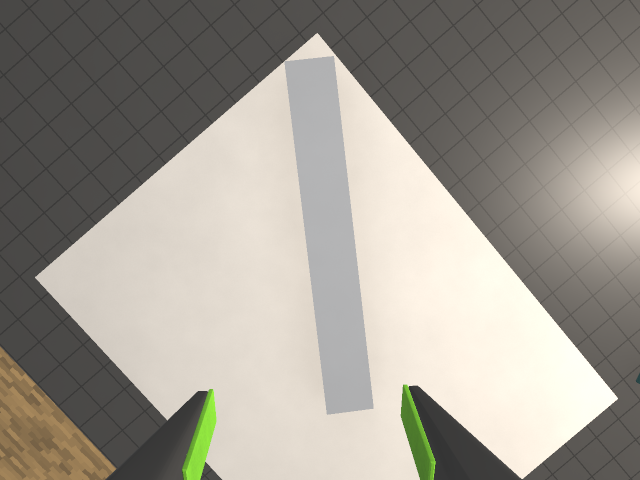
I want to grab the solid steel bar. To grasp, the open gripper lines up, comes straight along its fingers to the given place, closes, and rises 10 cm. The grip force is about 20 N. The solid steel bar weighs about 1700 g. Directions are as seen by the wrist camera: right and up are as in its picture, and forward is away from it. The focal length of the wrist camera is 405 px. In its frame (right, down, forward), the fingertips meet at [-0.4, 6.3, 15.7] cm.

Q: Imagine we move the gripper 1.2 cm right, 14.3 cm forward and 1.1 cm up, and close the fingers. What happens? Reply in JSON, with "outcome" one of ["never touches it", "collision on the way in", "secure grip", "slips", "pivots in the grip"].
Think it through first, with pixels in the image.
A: Open fingertips: [282, 310] and [379, 309]
Their height above the table: 1.0 cm
Way in: clear.
The fingers overlap it by 1.9 cm from their tips.
Width at the pads: 3.5 cm
Once gripped, the pads press on it about 5° from head-on.
Weight: about 1700 g
Center of mass: [329, 238]
That's more twist than the pads can resist.
Answer: {"outcome": "pivots in the grip"}

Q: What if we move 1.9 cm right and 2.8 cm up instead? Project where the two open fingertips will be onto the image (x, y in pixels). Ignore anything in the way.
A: [265, 331] and [450, 327]

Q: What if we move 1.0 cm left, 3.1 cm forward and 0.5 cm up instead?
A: [210, 366] and [366, 363]
